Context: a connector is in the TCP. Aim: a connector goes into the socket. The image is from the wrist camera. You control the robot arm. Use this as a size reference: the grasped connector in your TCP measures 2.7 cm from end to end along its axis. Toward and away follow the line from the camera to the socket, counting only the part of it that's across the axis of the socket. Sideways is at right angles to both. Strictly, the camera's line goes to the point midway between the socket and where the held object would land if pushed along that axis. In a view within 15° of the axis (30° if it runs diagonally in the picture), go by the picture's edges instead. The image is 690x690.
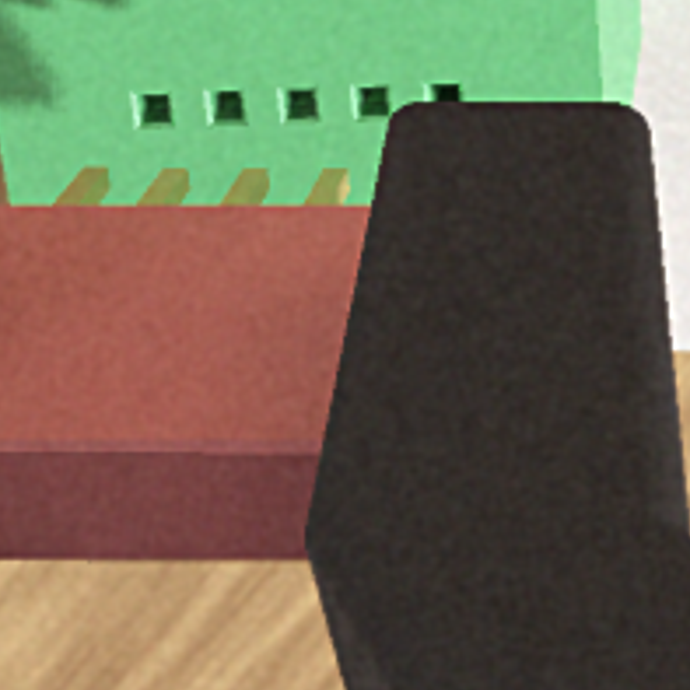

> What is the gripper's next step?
It's lined up and straight, so slide it straight in.

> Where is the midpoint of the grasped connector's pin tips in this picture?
[256, 178]

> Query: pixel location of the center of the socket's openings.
[298, 105]

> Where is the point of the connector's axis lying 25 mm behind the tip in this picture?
[66, 479]

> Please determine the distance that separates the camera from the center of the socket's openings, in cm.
9.9 cm

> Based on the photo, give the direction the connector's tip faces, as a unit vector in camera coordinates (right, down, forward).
[0.00, -0.39, 0.92]

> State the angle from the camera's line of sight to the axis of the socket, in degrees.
23 degrees

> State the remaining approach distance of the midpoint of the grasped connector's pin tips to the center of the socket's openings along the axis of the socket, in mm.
9.2 mm

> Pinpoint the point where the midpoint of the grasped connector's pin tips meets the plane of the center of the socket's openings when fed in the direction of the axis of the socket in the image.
[299, 106]
